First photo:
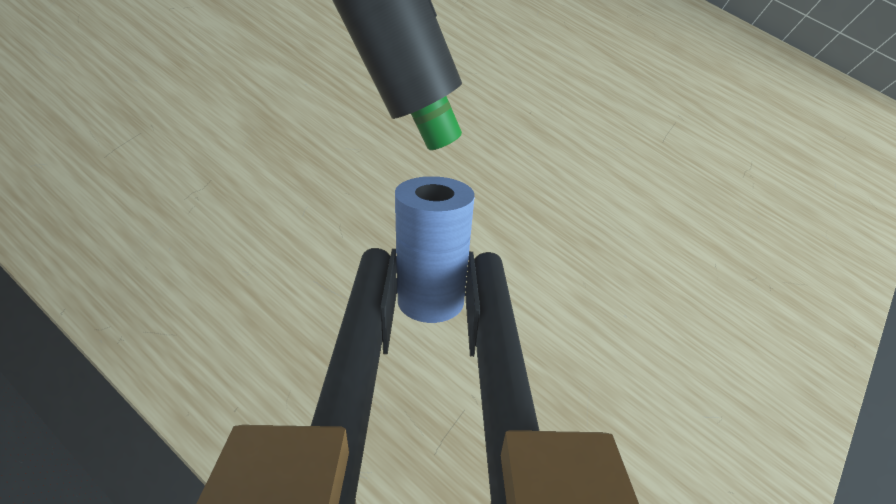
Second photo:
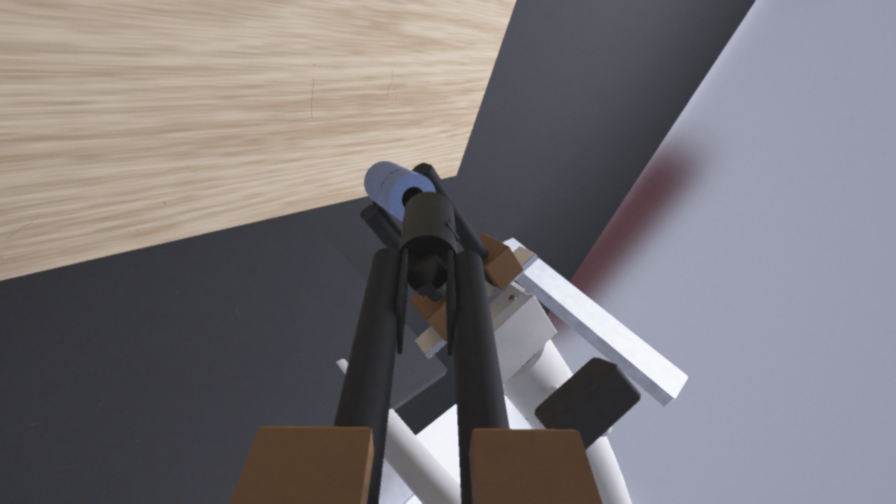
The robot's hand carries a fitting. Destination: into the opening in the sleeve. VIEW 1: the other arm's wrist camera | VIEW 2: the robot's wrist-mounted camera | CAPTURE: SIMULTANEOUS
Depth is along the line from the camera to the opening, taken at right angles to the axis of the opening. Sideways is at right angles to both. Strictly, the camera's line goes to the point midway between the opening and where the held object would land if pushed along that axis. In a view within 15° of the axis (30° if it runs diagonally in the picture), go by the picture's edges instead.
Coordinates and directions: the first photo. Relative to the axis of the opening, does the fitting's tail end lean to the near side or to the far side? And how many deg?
Far side, 4°

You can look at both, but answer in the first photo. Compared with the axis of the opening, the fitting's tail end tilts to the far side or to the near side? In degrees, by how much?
Far side, 4°

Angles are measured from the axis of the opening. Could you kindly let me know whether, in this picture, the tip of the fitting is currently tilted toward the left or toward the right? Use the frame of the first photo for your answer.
The tip is tilted toward the right.

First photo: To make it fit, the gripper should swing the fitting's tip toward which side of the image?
Left

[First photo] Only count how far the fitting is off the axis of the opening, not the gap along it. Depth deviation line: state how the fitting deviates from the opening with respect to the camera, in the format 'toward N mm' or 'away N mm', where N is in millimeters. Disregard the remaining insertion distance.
away 1.0 mm

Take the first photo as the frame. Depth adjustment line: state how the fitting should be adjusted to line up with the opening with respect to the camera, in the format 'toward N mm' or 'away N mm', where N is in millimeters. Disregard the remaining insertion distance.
toward 1.0 mm
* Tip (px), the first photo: (445, 141)
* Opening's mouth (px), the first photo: (434, 192)
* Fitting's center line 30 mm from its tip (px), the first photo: (399, 39)
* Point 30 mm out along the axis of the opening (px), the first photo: (438, 95)
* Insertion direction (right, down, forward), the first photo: [-0.05, 0.82, 0.57]
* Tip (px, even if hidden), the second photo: (429, 201)
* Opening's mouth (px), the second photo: (413, 199)
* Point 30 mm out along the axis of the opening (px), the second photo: (438, 213)
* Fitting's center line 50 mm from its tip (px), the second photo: (427, 259)
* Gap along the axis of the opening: 16.6 mm
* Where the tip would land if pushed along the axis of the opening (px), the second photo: (416, 194)
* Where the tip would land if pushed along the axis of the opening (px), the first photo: (442, 191)

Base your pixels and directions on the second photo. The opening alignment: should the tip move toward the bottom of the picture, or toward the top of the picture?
Down

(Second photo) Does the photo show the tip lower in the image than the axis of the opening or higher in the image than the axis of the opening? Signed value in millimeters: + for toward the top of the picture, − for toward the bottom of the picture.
2.7

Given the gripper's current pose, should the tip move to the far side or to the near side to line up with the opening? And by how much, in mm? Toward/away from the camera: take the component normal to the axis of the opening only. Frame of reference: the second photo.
Near side, 0.1 mm

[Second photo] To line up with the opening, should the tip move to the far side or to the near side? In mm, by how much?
Near side, 0.1 mm
